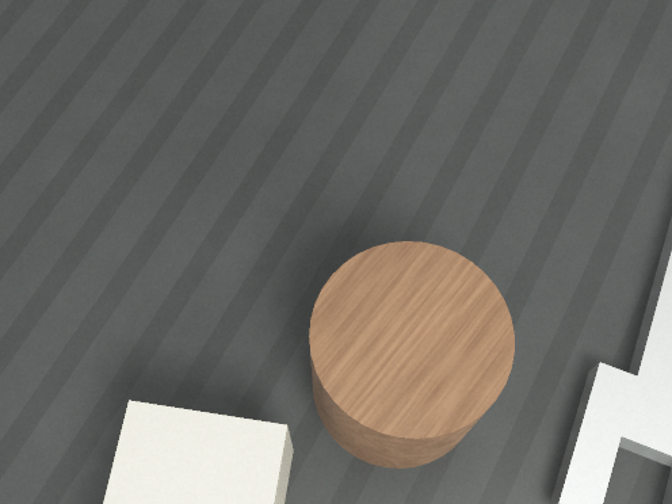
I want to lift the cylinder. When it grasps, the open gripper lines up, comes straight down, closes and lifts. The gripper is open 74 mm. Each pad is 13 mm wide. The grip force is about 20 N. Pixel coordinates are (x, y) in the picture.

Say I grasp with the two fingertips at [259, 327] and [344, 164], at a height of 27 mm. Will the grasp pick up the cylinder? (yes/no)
no
